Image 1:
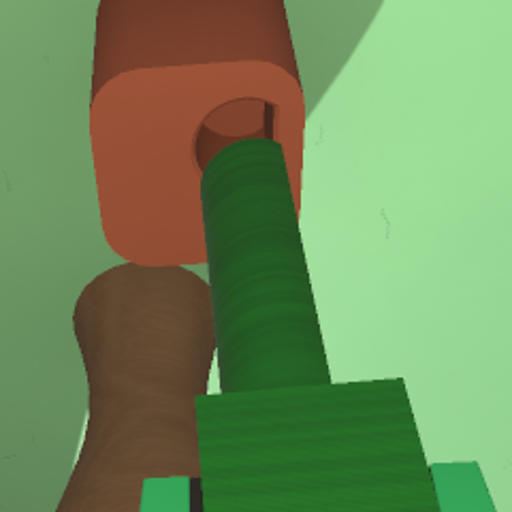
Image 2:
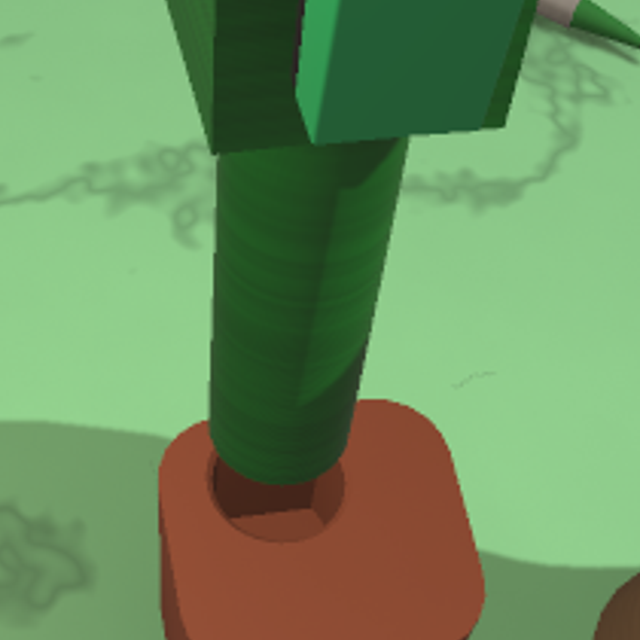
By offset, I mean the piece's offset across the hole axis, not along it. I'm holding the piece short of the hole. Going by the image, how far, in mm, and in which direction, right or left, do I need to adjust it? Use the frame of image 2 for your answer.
1 mm, right

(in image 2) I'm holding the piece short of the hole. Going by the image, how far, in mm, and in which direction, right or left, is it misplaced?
1 mm, left

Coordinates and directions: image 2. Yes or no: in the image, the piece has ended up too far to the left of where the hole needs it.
Yes
